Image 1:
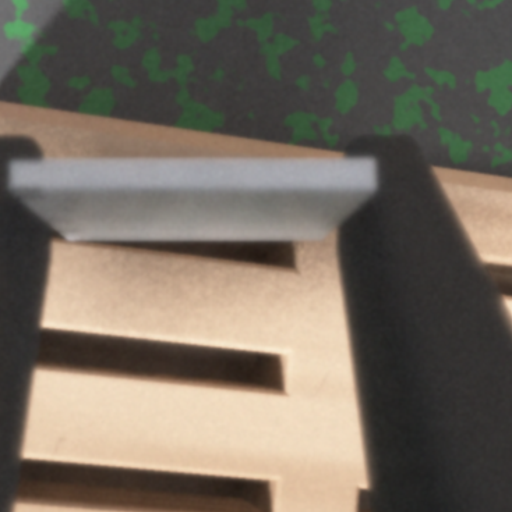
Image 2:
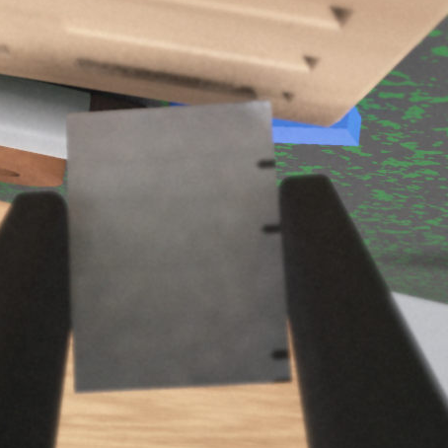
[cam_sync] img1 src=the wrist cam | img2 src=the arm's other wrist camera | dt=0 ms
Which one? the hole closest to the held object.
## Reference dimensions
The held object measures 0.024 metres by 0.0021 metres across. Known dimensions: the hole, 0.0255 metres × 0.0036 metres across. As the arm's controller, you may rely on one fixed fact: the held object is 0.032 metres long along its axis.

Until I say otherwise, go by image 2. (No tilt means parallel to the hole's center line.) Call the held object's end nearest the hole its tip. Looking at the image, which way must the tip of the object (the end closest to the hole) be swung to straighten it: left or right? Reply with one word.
right

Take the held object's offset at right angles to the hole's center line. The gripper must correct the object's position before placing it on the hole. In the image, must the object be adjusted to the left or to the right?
To the right

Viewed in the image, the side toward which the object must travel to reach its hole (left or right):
Right

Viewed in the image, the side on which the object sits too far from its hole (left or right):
Left
